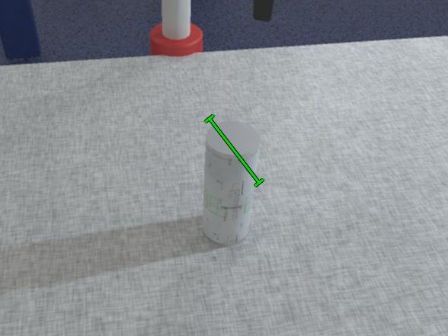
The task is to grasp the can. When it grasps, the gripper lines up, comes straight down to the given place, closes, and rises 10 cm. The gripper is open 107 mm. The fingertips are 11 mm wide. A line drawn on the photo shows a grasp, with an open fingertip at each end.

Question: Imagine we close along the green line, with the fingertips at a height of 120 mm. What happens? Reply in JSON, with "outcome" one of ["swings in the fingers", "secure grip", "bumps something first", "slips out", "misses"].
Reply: {"outcome": "secure grip"}
